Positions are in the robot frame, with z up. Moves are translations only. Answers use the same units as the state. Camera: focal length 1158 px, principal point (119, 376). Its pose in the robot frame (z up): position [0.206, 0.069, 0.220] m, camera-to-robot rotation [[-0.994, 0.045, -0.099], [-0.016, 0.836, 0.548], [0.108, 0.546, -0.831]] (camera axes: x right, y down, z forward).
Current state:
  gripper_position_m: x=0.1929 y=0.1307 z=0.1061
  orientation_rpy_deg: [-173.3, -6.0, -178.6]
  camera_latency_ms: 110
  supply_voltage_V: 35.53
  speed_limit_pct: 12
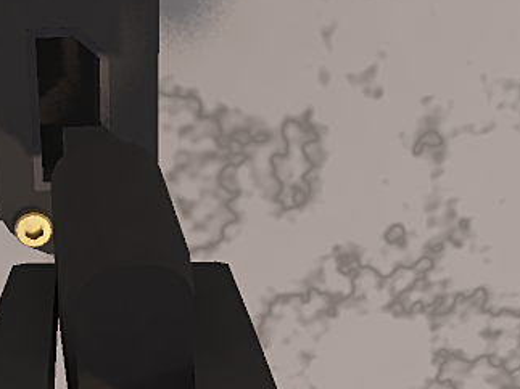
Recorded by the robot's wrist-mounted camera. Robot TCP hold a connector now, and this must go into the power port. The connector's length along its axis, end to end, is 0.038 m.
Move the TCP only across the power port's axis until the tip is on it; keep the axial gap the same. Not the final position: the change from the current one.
x=0.0021 y=-0.0045 z=0.0000
